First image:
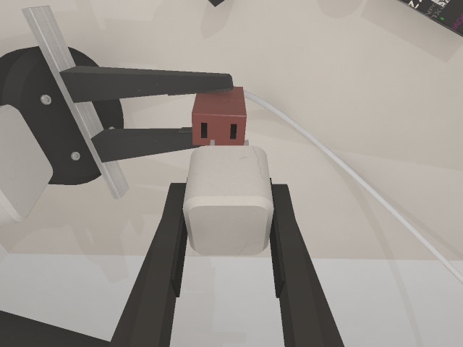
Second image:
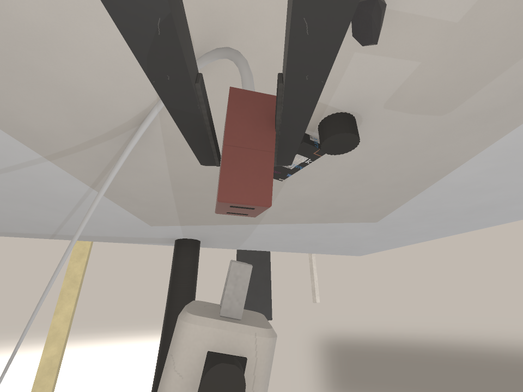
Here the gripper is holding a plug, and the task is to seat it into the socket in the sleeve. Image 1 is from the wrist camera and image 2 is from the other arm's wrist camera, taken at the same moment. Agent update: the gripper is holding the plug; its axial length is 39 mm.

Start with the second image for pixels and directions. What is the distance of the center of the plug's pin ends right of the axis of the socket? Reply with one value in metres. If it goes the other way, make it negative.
0.002
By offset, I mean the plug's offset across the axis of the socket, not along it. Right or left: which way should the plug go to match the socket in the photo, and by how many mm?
Left, 2 mm
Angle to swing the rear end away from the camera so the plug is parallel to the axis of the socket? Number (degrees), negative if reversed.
1.5
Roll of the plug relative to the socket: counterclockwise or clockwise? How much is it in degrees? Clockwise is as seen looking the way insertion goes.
Counterclockwise, 3.2 degrees
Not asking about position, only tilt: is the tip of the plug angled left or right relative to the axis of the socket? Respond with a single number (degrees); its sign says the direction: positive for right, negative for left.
8.3
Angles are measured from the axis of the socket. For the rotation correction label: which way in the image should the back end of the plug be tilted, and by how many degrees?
Right, 8.3°
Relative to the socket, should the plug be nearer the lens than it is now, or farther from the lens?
Nearer
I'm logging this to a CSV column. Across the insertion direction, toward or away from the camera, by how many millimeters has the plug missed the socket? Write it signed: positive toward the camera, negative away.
-5
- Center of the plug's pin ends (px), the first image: (229, 145)
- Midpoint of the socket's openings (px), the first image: (218, 131)
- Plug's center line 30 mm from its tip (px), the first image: (228, 207)
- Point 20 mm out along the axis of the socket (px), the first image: (217, 156)
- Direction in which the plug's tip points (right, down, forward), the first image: [0.00, -0.69, 0.72]
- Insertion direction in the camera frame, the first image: [-0.02, -0.58, 0.82]
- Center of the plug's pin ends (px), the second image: (240, 262)
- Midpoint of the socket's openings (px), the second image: (239, 211)
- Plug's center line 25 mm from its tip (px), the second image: (221, 346)
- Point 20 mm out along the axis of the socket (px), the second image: (233, 276)
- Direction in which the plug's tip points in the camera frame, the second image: [0.21, -0.94, 0.26]
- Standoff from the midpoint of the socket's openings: 0.016 m
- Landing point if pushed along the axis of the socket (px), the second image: (244, 213)
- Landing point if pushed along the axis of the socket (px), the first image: (229, 126)
